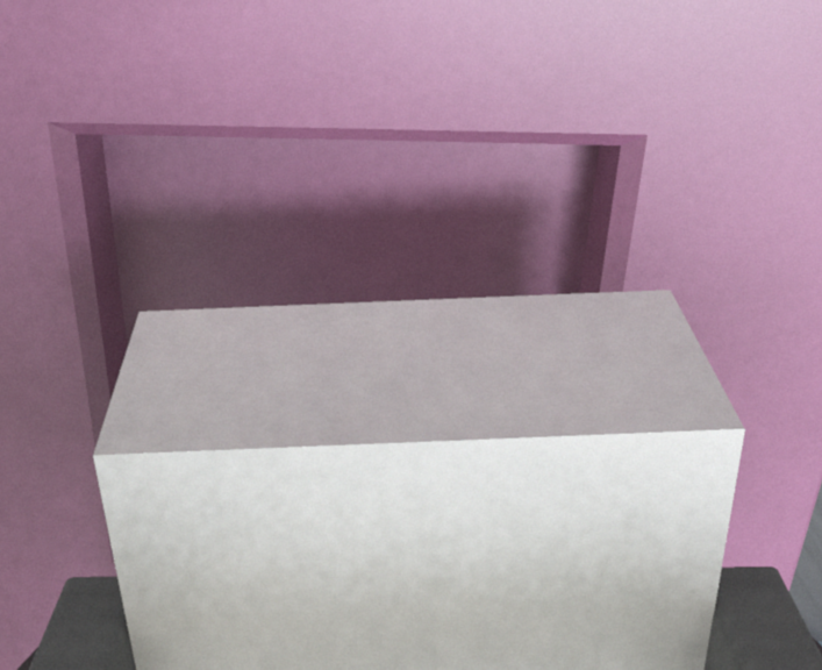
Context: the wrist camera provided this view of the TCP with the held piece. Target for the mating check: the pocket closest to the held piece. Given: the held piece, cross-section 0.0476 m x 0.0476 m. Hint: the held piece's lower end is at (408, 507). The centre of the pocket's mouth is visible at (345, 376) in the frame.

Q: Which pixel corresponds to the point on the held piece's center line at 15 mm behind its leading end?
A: (417, 616)
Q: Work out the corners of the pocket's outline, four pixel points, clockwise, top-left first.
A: (70, 141), (624, 153), (563, 563), (126, 552)
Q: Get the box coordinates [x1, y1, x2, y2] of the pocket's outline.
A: [70, 141, 624, 563]
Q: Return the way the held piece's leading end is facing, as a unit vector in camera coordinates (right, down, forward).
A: [-0.02, -0.51, 0.86]
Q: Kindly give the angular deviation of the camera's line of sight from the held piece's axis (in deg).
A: 40
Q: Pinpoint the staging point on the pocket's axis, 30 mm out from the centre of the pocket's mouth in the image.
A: (332, 565)
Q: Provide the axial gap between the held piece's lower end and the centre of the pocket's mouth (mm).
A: 17.9
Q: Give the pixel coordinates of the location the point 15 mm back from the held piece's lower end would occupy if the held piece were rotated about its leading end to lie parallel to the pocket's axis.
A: (410, 619)
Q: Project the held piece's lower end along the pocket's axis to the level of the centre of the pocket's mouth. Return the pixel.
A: (407, 404)
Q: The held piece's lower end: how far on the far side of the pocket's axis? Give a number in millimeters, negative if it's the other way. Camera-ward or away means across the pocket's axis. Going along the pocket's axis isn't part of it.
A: +3.6
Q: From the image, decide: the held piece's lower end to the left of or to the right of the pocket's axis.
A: right
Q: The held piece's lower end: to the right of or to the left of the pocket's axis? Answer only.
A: right
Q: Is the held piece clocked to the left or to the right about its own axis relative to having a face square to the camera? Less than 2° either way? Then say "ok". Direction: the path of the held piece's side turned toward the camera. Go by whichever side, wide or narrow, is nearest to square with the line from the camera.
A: right
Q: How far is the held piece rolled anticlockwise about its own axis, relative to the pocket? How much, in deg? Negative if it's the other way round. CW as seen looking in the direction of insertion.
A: +3
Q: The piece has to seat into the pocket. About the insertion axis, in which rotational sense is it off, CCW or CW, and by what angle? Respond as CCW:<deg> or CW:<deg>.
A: CCW:3
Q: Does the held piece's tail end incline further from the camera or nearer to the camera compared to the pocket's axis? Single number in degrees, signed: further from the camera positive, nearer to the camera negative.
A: -2
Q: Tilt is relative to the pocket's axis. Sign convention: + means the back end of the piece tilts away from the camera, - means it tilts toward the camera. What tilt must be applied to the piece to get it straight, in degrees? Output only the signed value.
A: +2
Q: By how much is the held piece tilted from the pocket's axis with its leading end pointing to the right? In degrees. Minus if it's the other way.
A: -2
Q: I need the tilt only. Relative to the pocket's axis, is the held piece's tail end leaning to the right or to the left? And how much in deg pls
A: 2° right
